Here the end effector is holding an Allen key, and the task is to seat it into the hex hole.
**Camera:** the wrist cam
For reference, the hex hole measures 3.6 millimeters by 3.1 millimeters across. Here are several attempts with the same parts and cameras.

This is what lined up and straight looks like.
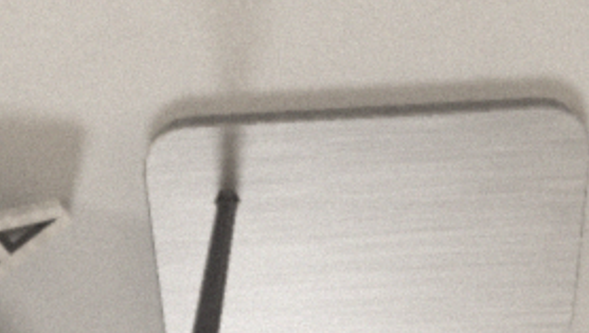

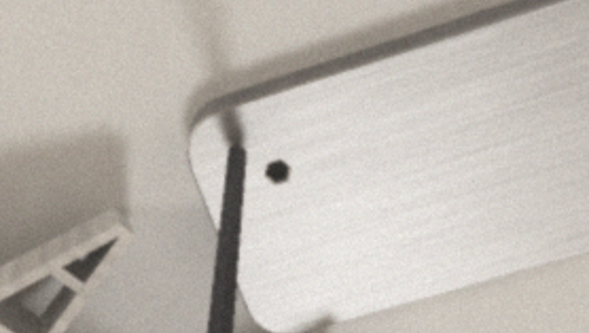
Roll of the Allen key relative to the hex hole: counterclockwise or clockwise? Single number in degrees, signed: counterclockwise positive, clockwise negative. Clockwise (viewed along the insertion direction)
3
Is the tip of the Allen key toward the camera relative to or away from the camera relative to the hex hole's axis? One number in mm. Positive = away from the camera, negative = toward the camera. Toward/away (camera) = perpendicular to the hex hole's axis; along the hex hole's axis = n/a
-4.0
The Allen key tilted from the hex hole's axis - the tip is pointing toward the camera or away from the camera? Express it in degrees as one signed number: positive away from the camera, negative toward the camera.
0
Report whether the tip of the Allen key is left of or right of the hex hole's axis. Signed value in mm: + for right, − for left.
-5.9
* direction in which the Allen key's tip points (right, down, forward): [0.00, -0.61, 0.79]

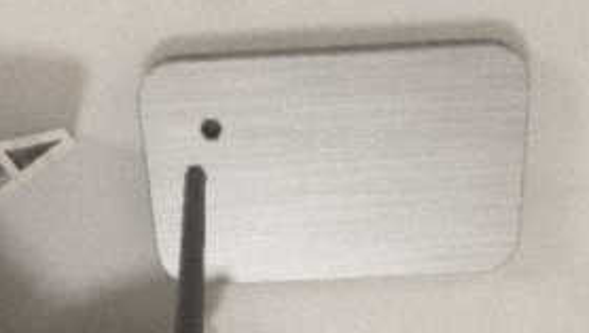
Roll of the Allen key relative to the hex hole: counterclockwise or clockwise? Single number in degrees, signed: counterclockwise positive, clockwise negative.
0
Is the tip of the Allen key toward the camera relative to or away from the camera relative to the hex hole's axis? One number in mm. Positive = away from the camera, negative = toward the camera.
-1.3
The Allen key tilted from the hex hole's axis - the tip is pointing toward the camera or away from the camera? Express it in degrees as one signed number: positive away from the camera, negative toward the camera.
-3
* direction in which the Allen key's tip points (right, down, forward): [-0.06, -0.58, 0.81]

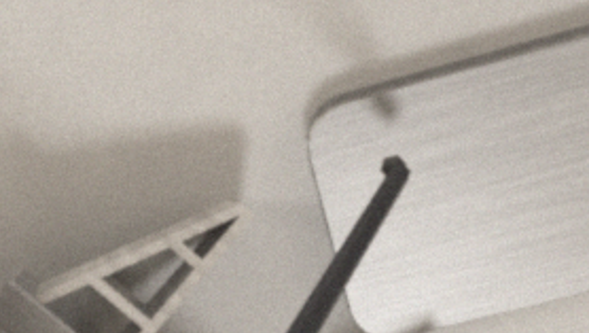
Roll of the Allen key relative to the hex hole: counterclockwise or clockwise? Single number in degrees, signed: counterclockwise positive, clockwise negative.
2
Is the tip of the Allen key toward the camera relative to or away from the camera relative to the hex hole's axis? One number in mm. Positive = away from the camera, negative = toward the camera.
-2.4
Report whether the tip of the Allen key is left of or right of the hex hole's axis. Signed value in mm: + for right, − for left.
0.8
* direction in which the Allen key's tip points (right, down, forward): [0.32, -0.56, 0.76]
